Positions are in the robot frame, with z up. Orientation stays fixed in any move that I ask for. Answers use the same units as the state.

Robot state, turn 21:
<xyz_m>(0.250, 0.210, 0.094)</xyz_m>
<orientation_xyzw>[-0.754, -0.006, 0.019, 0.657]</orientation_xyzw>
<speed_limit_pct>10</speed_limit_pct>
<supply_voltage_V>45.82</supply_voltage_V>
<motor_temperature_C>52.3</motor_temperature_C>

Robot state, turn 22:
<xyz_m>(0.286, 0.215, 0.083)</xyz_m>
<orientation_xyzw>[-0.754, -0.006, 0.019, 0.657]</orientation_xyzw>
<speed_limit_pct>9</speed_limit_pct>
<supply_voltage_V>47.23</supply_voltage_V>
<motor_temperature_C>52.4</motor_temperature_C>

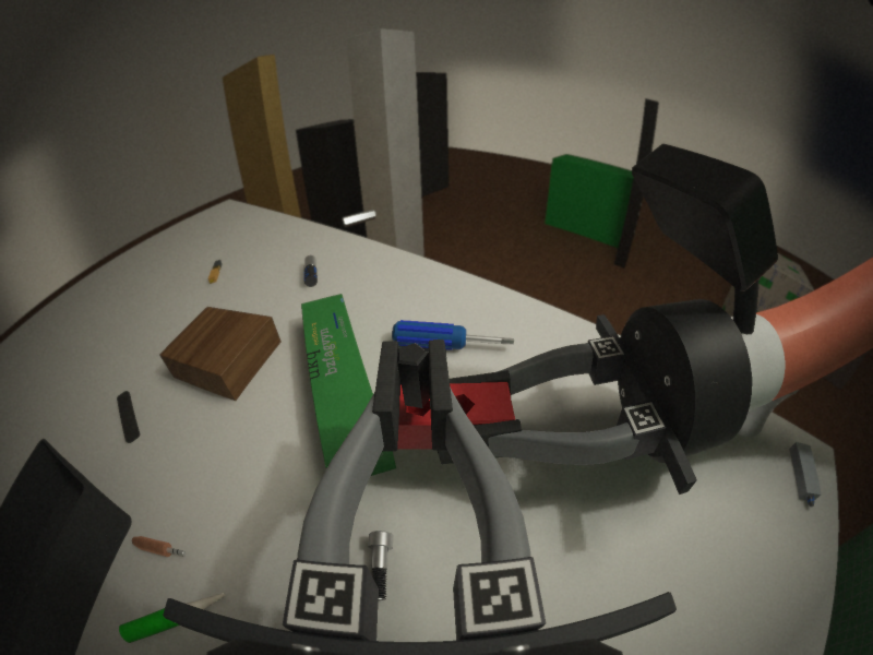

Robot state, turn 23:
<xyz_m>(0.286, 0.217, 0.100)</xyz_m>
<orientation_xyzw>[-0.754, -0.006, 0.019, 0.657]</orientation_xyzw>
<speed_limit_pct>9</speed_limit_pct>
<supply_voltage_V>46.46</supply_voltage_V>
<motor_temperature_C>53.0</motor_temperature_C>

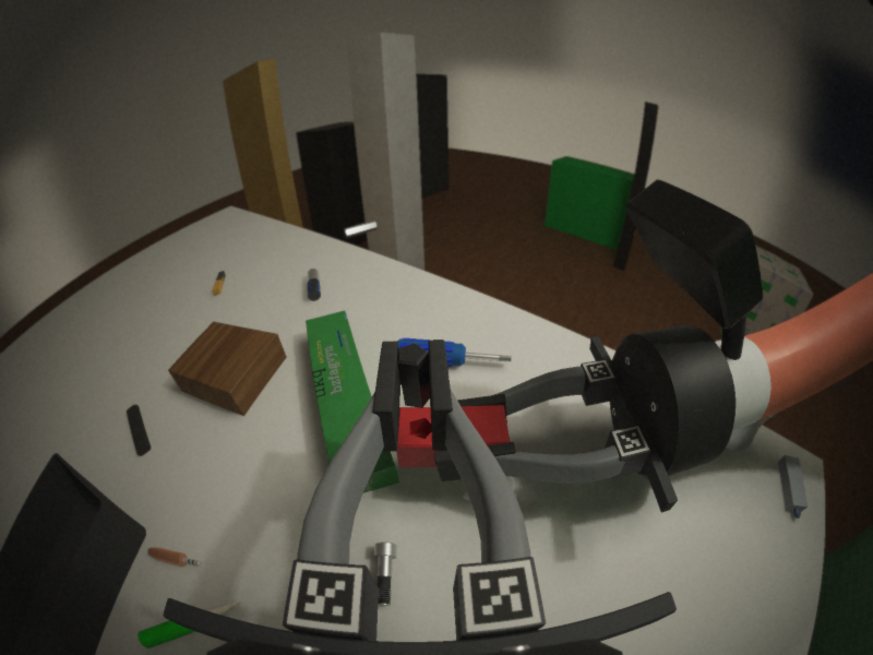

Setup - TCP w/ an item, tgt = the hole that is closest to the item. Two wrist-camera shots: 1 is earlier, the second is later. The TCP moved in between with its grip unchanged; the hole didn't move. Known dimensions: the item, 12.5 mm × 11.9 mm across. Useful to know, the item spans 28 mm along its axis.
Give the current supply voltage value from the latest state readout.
46.46 V
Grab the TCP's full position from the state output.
(0.286, 0.217, 0.100)
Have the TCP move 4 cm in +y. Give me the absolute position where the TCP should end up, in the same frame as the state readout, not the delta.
(0.286, 0.257, 0.100)
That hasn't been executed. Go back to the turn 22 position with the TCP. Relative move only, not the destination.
(0.000, -0.002, -0.017)
